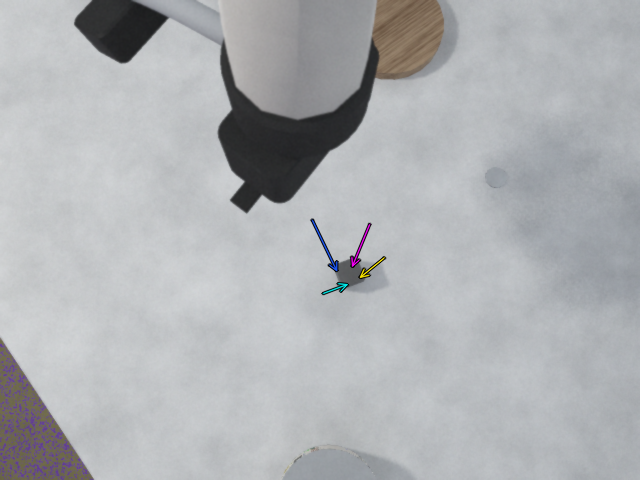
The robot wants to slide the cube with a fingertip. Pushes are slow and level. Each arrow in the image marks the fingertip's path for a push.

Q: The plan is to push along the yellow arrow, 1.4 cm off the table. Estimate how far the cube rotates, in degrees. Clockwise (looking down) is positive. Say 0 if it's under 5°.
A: 37

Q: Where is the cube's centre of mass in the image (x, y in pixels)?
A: (349, 273)
